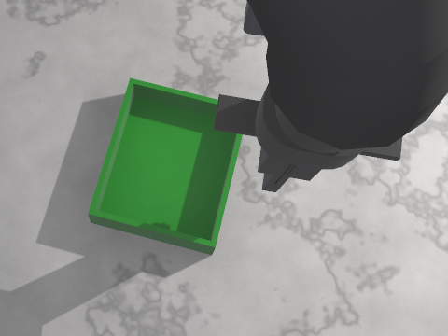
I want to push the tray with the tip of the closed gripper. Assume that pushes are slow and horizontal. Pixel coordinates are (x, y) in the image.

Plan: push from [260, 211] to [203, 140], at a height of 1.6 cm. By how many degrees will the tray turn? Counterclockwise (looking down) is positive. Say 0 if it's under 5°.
21
